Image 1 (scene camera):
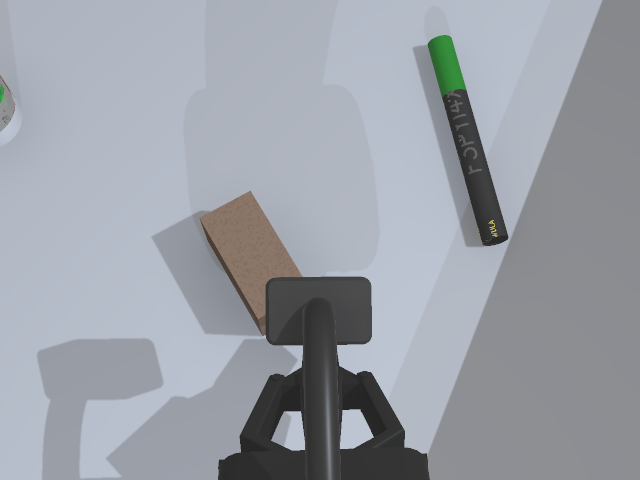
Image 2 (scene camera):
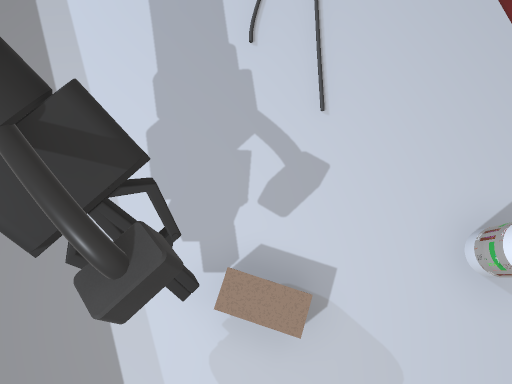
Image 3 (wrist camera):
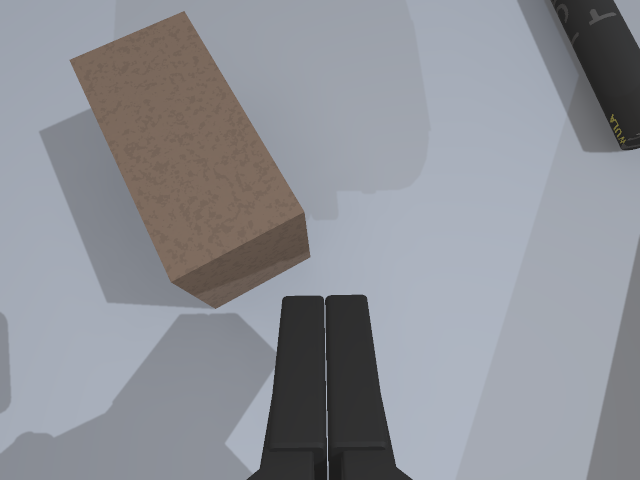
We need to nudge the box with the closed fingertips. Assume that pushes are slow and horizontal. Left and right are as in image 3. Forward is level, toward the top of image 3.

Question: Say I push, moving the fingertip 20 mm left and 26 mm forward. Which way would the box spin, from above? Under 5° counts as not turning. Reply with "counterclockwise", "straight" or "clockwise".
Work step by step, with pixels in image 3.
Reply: The push goes from [325, 328] to [243, 218].
In image 3, it goes mostly up.
The center of mass is at [200, 167]. Projected to the push's height, it's at [185, 141].
The push's line passes through the center of mass.
Pushing up, through the center of mass, slides it with almost no turn.
Answer: straight
